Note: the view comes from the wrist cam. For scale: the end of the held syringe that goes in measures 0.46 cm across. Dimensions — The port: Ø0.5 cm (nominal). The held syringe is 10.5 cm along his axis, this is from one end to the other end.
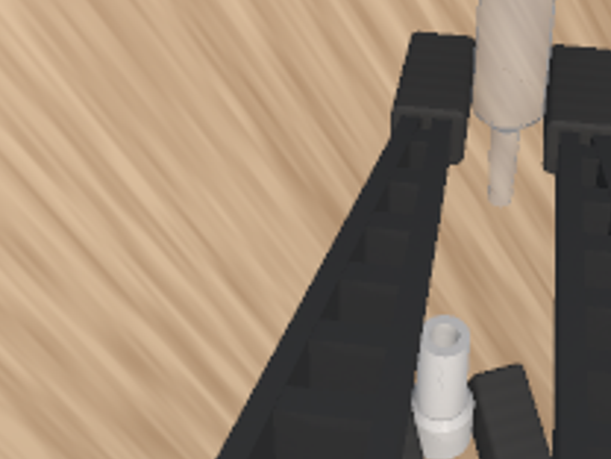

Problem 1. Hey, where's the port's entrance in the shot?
(444, 335)
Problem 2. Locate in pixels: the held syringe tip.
(499, 199)
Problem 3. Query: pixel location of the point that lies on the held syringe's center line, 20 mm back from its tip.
(509, 88)
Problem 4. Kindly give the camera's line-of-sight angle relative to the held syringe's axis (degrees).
52
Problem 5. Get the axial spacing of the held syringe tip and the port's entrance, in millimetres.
29
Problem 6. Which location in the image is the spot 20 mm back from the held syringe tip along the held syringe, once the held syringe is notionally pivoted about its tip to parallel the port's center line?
(508, 91)
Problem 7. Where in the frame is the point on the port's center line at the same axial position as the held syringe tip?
(453, 197)
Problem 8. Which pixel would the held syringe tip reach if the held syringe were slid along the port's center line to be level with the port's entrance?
(487, 336)
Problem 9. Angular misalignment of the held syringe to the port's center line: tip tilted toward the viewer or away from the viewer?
Toward
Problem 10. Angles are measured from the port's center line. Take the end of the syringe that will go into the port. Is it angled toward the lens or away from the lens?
Toward the lens
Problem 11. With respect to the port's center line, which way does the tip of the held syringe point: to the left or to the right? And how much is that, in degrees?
0°
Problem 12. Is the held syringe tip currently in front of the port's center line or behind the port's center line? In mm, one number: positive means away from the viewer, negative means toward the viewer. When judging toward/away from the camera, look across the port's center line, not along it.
1
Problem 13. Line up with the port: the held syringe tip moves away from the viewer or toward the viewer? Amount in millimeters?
1 mm toward
